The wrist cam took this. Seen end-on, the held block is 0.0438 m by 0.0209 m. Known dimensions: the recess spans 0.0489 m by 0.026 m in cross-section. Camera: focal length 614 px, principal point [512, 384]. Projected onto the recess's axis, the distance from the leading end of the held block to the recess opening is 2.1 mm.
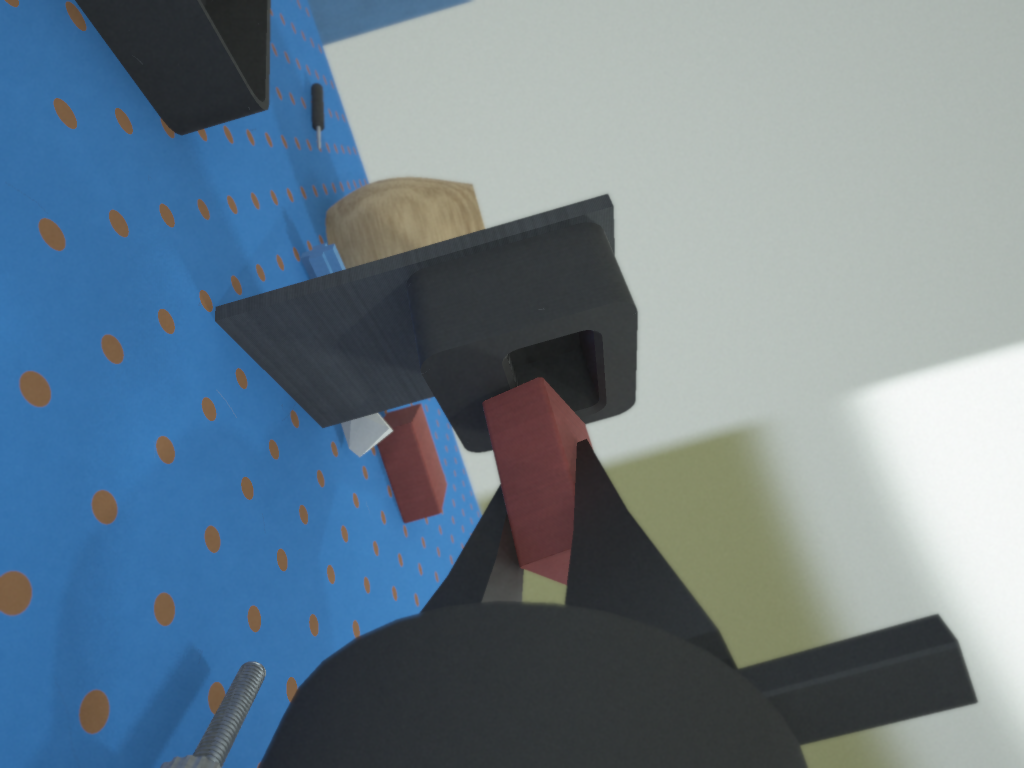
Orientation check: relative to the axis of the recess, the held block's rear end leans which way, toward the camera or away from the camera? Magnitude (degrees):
0°
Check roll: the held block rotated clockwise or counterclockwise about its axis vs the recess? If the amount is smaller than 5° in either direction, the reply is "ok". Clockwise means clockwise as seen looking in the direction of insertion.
counterclockwise
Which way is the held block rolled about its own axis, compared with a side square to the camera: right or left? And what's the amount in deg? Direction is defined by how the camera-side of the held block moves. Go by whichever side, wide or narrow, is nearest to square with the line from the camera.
left, 15°
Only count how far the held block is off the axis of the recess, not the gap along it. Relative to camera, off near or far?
Far
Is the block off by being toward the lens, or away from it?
Away from the lens, 11.1 mm.
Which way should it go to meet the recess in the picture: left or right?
Right
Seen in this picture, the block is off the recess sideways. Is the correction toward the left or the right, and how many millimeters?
Toward the right, 9.4 mm
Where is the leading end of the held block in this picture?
[537, 414]
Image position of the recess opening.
[559, 385]
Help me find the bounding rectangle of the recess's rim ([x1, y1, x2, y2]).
[506, 331, 601, 429]
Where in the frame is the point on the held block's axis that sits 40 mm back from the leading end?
[569, 529]
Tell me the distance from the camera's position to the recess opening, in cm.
19.5 cm
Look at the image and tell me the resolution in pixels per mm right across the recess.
3.2
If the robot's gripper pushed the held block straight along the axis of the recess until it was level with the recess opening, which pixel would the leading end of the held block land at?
[535, 409]
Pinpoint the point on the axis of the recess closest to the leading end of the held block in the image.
[560, 391]
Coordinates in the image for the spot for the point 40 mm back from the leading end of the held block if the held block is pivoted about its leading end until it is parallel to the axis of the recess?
[569, 529]
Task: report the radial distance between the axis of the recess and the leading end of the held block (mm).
14.6 mm
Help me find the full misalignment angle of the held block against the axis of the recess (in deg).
0°
